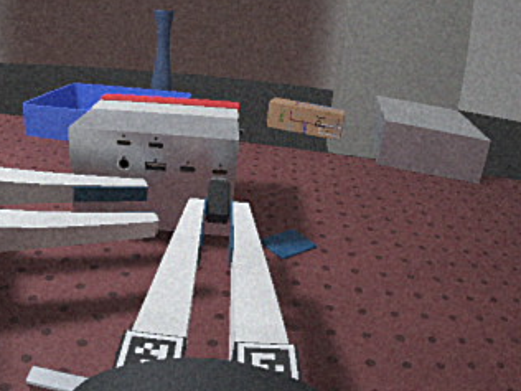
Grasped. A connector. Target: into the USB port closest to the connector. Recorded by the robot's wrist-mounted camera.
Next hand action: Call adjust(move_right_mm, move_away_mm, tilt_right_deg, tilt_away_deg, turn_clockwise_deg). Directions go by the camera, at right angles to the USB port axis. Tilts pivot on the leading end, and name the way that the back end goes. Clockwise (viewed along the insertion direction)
adjust(0.0, 0.0, 0, 0, 0)
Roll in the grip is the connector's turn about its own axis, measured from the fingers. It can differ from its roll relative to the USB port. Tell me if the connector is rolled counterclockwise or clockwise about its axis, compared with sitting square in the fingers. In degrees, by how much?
Hard to tell from this view: probably between 22 degrees clockwise and 7 degrees counterclockwise. I'd look again from closer, or from another side.
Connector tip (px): [219, 179]
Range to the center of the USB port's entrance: 23.7 cm
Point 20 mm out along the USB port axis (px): [219, 186]
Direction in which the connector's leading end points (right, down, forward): [0.11, -0.35, 0.93]
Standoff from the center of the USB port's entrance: 10.4 mm
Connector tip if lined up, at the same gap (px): [219, 179]
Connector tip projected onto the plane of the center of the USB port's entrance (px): [219, 172]
